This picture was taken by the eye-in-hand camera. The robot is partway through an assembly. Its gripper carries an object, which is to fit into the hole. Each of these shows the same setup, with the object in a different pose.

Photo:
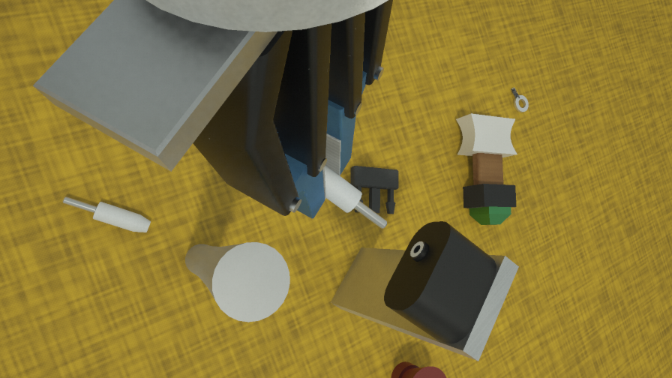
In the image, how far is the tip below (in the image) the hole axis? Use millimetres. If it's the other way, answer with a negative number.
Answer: 0
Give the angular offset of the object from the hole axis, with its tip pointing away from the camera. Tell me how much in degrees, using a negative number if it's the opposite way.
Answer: 0.0
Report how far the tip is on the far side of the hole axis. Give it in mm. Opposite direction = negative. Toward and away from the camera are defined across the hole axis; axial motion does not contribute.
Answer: 0
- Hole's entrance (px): (417, 249)
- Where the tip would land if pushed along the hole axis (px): (417, 249)
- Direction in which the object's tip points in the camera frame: [0.77, 0.57, 0.27]

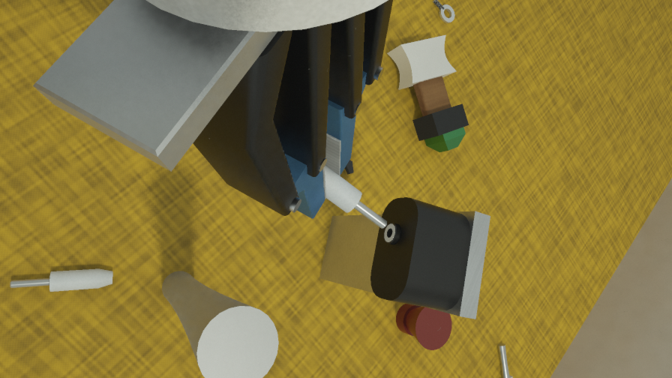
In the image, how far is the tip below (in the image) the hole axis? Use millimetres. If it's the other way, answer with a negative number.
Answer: -3
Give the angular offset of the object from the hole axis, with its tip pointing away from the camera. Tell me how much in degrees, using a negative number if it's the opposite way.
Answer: -6.6
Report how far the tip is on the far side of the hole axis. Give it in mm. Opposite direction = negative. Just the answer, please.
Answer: 0
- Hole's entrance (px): (389, 232)
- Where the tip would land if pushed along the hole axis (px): (390, 227)
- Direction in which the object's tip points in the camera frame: [0.77, 0.57, 0.27]

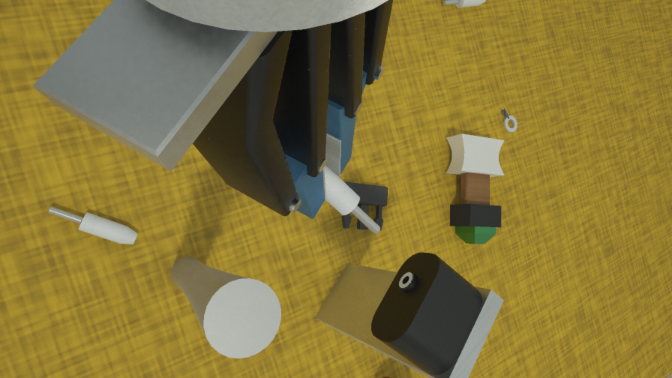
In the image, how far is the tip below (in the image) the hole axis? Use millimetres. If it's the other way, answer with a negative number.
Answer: -9
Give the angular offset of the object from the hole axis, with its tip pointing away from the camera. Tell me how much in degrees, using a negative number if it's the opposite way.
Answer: 2.8
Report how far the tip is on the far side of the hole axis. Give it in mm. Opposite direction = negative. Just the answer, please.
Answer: 3
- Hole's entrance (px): (405, 280)
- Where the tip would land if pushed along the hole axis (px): (415, 261)
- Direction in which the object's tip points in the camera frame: [0.68, 0.64, 0.35]

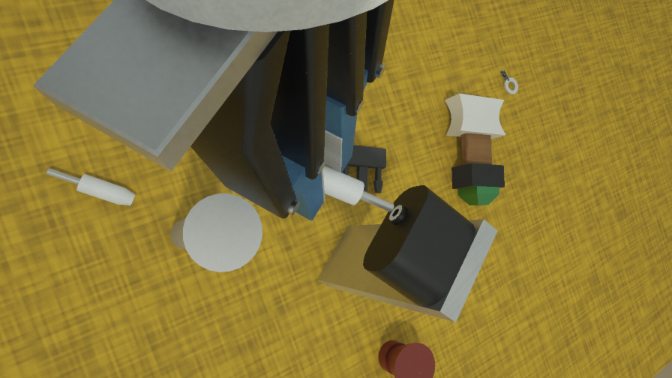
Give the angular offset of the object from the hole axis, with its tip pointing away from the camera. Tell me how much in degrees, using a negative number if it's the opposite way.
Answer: 4.4
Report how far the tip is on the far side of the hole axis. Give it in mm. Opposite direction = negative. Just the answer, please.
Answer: -3
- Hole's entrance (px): (395, 212)
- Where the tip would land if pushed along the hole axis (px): (398, 212)
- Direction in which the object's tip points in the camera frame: [0.87, 0.36, 0.33]

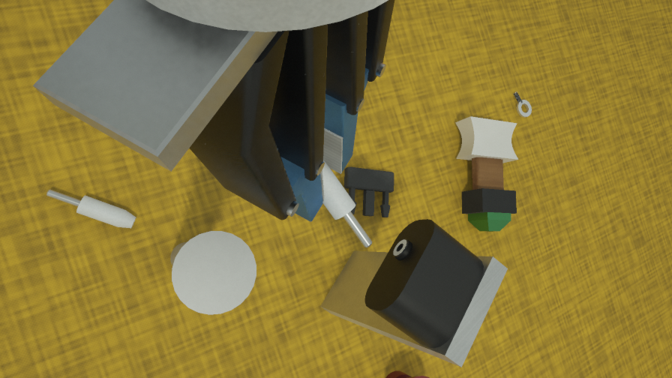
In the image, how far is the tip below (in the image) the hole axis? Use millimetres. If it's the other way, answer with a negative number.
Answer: 7
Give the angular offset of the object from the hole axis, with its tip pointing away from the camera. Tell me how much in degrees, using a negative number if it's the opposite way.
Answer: -3.2
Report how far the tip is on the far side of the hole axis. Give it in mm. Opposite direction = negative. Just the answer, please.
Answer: 3
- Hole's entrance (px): (399, 247)
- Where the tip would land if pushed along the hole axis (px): (387, 259)
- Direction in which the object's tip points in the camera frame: [0.57, 0.80, 0.17]

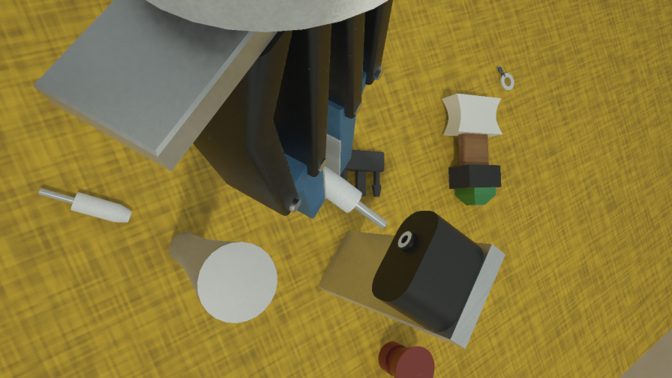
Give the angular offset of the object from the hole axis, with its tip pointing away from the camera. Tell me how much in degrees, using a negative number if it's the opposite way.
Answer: -3.7
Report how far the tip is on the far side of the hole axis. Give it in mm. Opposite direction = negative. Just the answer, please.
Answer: 0
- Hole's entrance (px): (404, 239)
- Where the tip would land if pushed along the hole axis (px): (404, 239)
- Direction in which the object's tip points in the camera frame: [0.77, 0.57, 0.27]

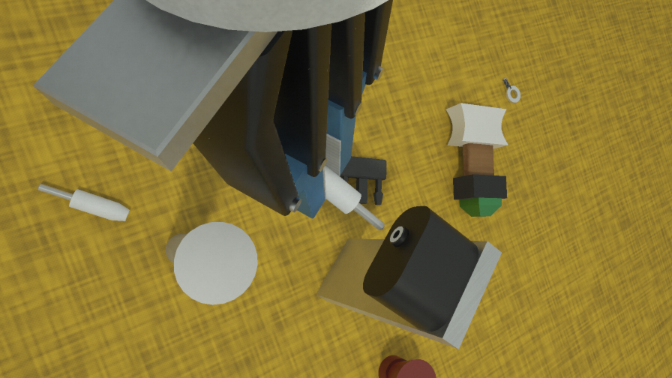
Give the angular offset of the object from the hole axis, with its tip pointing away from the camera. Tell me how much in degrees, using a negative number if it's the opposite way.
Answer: 2.2
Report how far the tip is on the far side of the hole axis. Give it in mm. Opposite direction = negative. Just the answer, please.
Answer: 4
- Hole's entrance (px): (396, 234)
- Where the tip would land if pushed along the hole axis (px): (391, 234)
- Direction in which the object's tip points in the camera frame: [0.74, 0.60, 0.31]

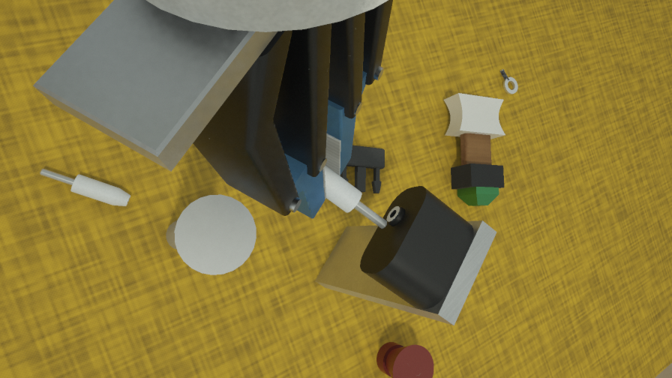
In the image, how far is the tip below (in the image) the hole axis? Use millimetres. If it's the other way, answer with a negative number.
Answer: 6
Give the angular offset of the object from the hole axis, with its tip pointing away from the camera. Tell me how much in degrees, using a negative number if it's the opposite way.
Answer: 0.0
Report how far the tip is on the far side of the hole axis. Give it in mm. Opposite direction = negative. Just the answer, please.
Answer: -2
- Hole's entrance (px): (393, 213)
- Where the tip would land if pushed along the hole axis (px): (386, 226)
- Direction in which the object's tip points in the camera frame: [0.77, 0.57, 0.27]
